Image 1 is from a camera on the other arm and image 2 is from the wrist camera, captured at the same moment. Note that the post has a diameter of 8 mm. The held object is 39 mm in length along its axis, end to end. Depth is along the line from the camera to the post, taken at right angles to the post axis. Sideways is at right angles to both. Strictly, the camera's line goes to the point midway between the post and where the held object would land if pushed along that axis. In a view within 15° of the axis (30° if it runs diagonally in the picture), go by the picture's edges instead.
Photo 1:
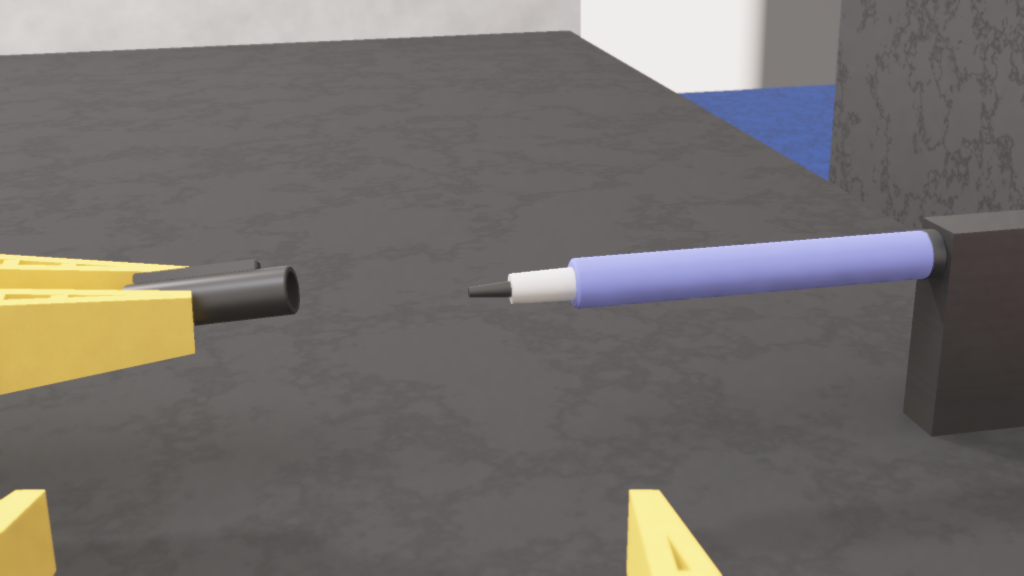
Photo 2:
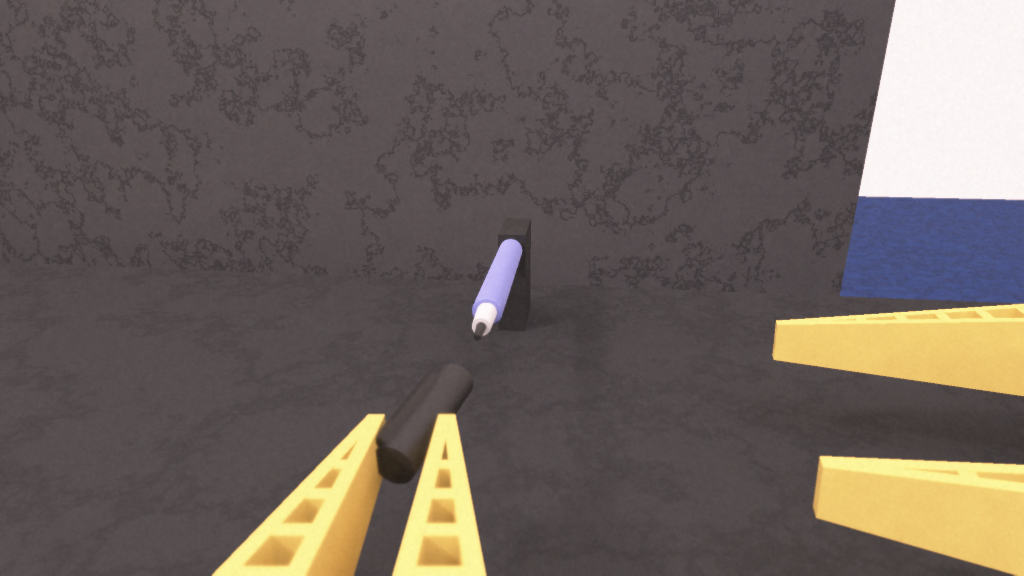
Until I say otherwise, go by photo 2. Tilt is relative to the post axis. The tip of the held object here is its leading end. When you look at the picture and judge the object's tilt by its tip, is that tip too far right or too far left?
The tip is too far right.
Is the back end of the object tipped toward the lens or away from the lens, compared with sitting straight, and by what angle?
Away from the lens, 11°
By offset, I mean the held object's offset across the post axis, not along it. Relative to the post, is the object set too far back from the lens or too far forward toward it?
Too far forward toward the lens, 4.2 mm.
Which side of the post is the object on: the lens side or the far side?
the lens side
